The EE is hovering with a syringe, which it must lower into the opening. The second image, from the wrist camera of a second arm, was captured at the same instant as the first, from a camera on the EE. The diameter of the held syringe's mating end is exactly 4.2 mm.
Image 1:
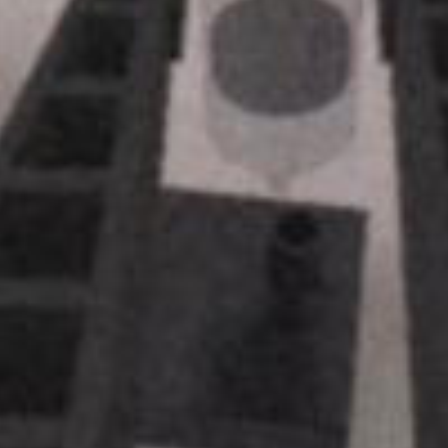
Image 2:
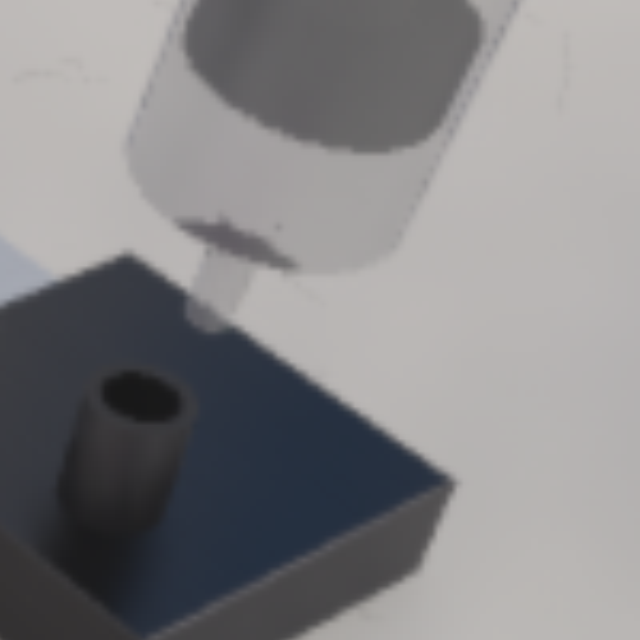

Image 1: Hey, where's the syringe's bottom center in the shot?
(279, 185)
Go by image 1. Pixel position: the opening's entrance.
(298, 227)
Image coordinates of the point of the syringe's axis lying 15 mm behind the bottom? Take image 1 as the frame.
(280, 104)
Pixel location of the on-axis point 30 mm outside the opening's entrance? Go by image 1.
(309, 79)
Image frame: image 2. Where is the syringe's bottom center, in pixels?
(205, 317)
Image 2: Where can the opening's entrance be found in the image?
(141, 397)
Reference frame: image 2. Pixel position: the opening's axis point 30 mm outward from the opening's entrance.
(248, 44)
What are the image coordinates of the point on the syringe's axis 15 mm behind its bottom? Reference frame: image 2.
(279, 149)
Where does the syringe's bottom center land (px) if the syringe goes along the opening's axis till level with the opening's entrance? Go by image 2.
(181, 393)
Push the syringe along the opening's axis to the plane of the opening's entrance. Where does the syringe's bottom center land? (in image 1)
(277, 218)
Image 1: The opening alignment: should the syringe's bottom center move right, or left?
Right
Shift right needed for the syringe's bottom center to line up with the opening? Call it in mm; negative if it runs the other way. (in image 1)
3.0
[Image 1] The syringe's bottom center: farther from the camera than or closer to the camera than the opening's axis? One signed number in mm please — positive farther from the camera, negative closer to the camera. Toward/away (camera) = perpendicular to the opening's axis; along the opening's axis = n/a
1.4
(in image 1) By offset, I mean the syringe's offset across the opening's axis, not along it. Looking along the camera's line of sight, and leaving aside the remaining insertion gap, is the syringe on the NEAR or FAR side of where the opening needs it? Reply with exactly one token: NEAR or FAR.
FAR
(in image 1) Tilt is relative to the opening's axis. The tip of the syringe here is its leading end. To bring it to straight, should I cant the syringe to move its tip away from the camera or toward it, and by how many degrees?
Tip away from the camera, 5°
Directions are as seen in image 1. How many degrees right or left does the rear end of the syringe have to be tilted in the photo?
2° right.
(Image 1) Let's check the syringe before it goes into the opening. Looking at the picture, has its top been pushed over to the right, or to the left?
Left
